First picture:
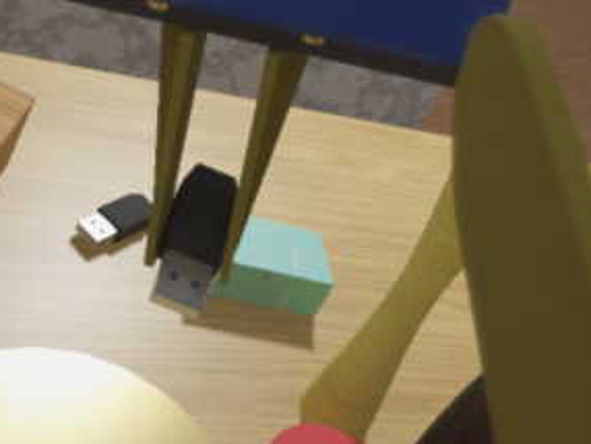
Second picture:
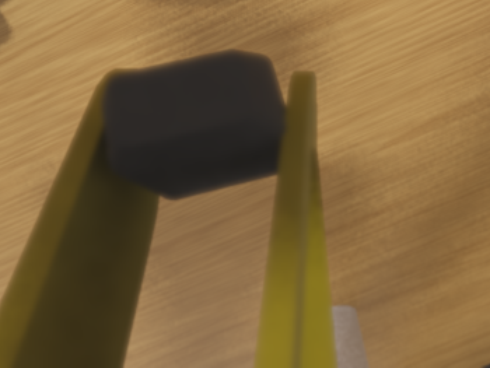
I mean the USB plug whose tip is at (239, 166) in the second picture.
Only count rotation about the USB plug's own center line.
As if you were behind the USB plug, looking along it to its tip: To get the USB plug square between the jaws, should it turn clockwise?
yes
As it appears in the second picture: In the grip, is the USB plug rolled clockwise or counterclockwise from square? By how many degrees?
counterclockwise, 15°
